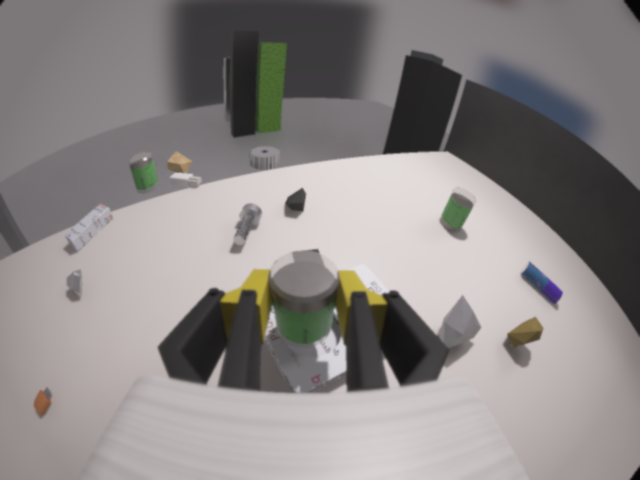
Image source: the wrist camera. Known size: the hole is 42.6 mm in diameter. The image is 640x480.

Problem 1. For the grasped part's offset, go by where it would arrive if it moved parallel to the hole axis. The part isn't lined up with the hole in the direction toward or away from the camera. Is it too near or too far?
Too near

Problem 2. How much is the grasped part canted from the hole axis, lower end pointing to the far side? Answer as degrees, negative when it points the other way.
-2

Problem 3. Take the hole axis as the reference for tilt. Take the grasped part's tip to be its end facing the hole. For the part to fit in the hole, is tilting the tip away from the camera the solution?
Yes

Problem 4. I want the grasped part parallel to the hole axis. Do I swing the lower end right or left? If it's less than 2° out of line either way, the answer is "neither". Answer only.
Left

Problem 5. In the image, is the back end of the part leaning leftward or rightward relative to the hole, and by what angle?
Leftward, 5°
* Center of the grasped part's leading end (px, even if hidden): [303, 325]
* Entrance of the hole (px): [311, 328]
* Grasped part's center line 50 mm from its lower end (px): [303, 272]
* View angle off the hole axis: 27°
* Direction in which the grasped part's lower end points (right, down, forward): [-0.03, 0.76, 0.65]
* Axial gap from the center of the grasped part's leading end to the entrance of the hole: 10.1 mm
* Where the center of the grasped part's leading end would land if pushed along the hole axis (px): [302, 331]
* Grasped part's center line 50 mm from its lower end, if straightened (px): [311, 277]
